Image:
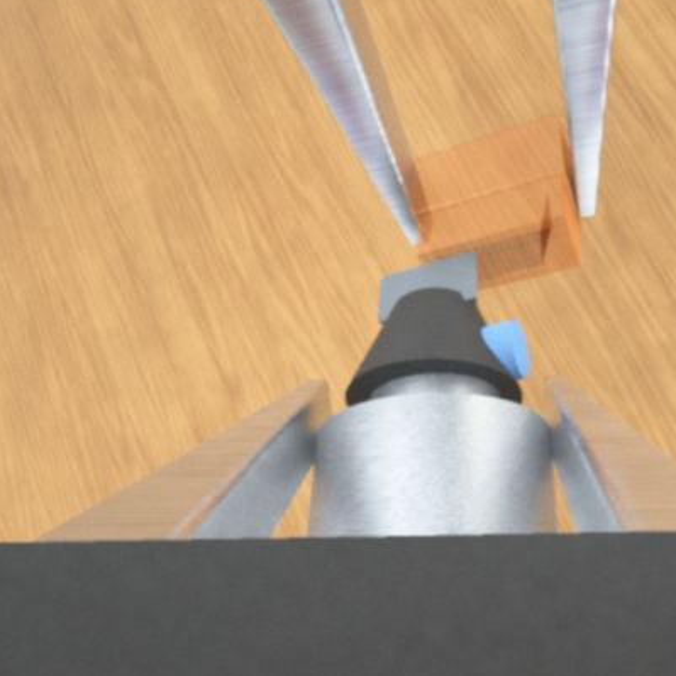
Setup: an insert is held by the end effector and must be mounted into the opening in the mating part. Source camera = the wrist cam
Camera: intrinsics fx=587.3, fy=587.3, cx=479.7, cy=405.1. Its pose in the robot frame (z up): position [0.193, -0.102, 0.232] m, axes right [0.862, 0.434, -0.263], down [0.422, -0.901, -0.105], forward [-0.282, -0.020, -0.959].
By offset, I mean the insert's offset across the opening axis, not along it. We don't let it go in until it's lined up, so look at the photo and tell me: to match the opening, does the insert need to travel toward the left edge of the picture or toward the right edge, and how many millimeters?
Toward the right edge, 18.0 mm
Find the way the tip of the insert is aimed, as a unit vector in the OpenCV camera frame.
[-0.02, -0.90, 0.43]
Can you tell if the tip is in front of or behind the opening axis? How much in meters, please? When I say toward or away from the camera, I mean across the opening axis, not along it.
Behind, 0.0062 m
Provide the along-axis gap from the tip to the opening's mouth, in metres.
0.0002 m
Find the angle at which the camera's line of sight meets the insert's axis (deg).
52°
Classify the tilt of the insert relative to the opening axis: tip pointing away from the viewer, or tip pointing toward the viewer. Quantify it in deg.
0°
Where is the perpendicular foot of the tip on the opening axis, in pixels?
(500, 261)
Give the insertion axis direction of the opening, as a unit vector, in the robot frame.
[-0.52, 0.80, -0.31]
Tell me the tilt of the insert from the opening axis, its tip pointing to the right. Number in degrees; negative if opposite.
0
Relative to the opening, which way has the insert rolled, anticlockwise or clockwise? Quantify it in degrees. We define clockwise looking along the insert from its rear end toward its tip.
Anticlockwise, 1°
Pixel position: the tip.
(436, 275)
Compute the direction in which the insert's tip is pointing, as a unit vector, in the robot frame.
[-0.52, 0.80, -0.31]
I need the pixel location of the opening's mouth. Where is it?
(500, 260)
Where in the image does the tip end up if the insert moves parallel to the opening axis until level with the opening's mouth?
(436, 275)
